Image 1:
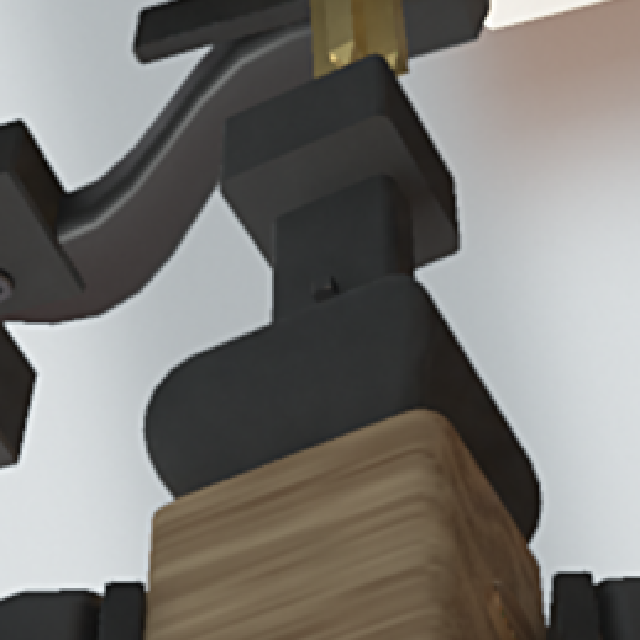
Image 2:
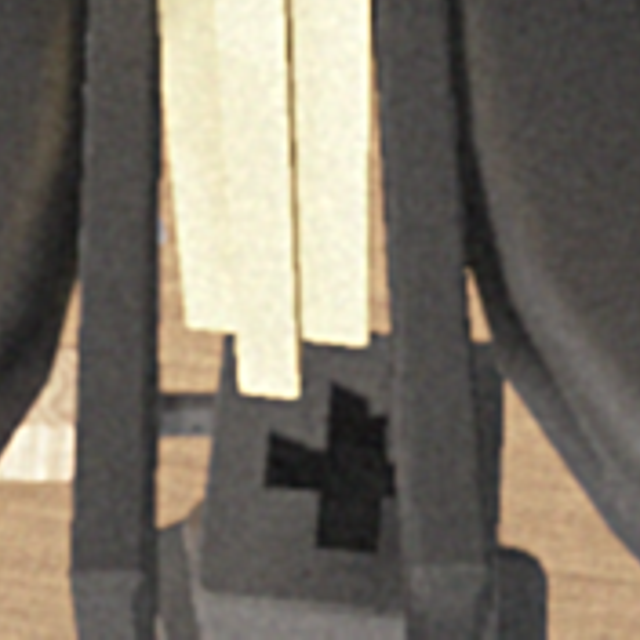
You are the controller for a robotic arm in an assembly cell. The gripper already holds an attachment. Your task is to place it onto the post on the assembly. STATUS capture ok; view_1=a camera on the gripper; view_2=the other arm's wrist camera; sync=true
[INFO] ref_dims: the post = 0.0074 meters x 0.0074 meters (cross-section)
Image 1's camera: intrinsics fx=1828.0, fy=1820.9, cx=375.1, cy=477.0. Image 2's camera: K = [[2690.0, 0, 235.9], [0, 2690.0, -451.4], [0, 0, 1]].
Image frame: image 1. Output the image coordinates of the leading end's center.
(340, 152)
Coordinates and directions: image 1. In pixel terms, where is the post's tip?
(363, 89)
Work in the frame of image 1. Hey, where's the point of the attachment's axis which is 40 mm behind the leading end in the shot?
(349, 542)
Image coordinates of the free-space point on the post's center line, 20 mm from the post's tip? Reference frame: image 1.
(376, 246)
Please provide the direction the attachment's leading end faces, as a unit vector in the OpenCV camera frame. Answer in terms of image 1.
[-0.03, -0.70, 0.71]
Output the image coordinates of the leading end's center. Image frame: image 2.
(353, 464)
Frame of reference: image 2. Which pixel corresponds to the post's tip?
(279, 321)
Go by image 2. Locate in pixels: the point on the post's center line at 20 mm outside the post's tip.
(288, 509)
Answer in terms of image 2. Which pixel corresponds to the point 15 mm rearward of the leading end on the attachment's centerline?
(363, 594)
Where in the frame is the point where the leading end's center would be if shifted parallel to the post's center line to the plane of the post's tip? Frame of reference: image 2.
(353, 349)
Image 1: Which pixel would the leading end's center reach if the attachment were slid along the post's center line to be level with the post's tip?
(334, 63)
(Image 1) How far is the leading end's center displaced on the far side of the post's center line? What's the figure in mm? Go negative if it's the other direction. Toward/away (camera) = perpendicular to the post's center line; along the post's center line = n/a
-2.6
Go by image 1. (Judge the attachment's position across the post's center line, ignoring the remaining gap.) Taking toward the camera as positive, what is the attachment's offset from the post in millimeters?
2.6 mm
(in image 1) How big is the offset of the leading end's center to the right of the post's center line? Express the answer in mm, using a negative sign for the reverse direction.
-2.1
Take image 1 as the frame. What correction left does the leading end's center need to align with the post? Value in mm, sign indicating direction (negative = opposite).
-2.1
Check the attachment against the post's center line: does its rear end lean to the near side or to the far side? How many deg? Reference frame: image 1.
near side, 1 deg
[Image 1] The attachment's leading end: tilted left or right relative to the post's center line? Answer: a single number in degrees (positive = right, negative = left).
1
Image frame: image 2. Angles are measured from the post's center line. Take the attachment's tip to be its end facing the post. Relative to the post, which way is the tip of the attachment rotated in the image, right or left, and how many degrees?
Left, 2 degrees
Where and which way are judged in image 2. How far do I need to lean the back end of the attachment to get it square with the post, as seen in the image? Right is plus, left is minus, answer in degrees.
-2°
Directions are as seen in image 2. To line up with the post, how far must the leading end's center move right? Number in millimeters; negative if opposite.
-3.1
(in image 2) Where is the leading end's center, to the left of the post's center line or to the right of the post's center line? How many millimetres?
right, 3.1 mm
